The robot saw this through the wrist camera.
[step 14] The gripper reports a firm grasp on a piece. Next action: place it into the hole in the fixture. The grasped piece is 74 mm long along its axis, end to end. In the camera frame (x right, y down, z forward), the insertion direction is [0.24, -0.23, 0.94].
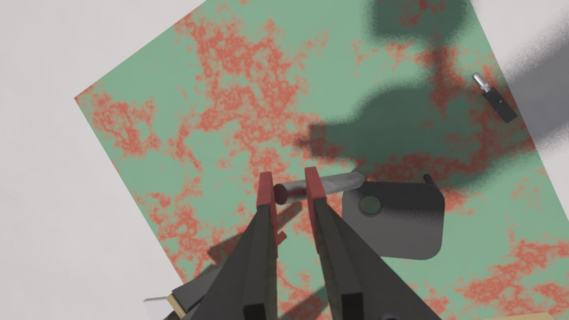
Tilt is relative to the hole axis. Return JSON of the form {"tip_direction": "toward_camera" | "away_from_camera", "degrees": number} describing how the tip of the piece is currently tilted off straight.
{"tip_direction": "away_from_camera", "degrees": 9}

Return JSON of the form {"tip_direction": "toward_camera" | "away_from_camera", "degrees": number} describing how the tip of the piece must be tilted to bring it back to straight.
{"tip_direction": "toward_camera", "degrees": 9}

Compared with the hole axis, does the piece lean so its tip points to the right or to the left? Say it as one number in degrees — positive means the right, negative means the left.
28

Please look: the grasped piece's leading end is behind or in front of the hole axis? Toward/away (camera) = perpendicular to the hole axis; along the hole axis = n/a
In front
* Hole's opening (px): x=370, y=206
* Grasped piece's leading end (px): x=360, y=178
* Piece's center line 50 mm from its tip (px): x=311, y=188
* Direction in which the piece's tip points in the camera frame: [0.67, -0.05, 0.74]
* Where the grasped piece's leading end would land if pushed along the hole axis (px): x=360, y=177
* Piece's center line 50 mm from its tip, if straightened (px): x=357, y=208
